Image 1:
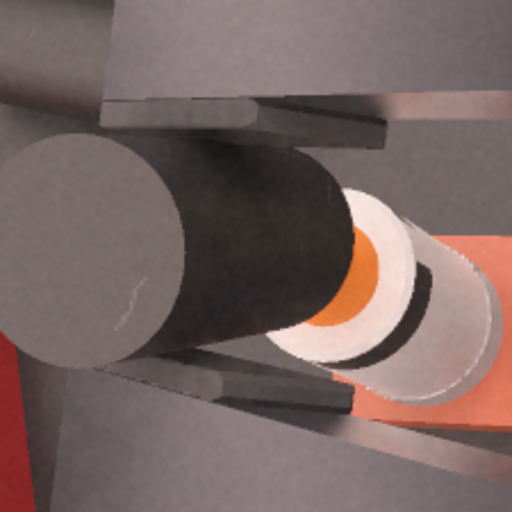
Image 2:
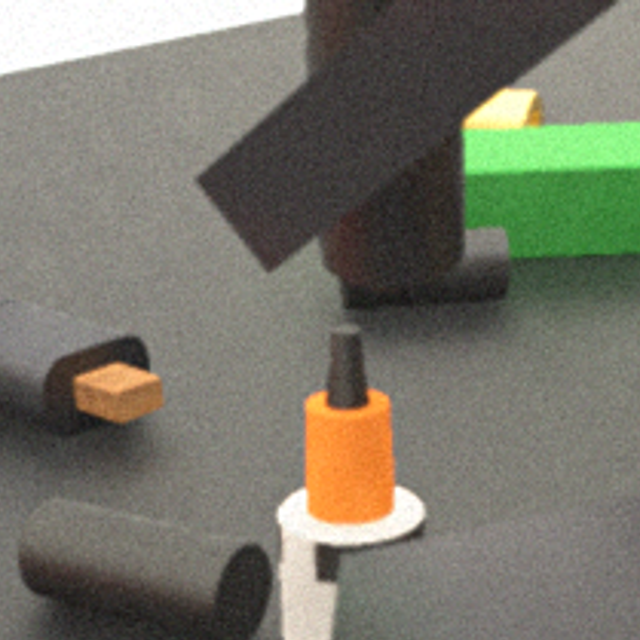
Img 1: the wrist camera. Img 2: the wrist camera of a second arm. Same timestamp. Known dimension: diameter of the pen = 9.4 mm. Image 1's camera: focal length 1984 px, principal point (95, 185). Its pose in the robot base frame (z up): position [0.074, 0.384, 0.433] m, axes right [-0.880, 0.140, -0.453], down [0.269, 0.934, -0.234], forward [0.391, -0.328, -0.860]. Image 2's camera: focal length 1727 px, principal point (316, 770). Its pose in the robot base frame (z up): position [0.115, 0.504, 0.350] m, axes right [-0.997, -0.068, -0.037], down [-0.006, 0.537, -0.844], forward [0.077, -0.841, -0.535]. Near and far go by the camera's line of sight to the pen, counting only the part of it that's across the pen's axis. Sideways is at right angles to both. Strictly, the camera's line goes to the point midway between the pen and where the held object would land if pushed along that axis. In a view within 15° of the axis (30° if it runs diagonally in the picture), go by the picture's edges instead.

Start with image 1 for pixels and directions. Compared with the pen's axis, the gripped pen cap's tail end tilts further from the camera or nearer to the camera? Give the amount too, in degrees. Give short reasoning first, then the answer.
Leading end at (265, 236)
30 mm back along its center line: (88, 250)
If it were straight, that would be at (72, 129)
The difference has a component of 65.3 px nearer to the camera
At about 14.61 px/mm, that's 65.3 / 14.61 = 4.5 mm
Its tail end leans asin(4.5 / 30) = 9° that way, so its leading end points further from the camera
=> nearer, 9 deg
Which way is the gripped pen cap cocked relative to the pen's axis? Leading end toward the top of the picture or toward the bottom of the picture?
up
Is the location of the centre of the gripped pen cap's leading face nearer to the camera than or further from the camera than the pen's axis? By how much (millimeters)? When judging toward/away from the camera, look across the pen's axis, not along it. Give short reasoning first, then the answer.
Image 1: leading end at (265, 236), pen at (241, 225)
Image 2: leading end at (392, 252), pen at (345, 329)
Let g be the gap along the axis, d the offset away from image 1's camera, and s the offset downward in image 1
s ≈ -0.1 mm
In image 1 it looks -1.9 mm out along the axis: 0.45 g + 0.9 d = -1.9
In image 2 it looks 6.8 mm out along the axis: 0.95 g + 0.22 d - 0.22 s = 6.8
Solving: g = 8.6 mm, d = -6.4 mm
=> nearer, 6.4 mm
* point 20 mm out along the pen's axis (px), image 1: (127, 162)
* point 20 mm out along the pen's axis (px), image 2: (339, 116)
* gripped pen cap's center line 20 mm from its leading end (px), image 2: (384, 39)
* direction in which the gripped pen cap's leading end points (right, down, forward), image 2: [0.07, 0.69, 0.72]
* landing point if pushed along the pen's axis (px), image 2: (393, 343)
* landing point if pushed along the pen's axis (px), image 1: (308, 261)
